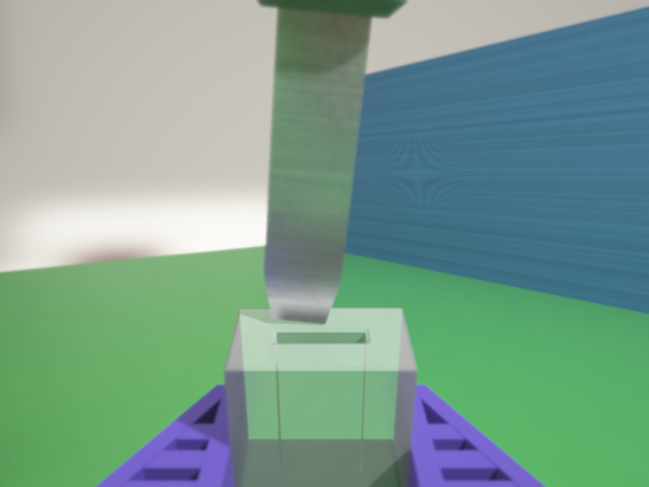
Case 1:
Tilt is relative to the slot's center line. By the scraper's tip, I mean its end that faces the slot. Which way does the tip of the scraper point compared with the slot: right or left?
Left
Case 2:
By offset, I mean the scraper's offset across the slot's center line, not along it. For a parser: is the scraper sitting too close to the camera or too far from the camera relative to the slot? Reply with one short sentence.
It is too far from the camera.
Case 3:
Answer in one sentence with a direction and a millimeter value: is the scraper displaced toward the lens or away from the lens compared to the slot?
It is displaced 3.0 mm away from the lens.
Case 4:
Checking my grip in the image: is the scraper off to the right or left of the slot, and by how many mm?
Left, 3.4 mm
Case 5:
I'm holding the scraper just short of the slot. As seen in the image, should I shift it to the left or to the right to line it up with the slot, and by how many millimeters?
To the right, 3.4 mm
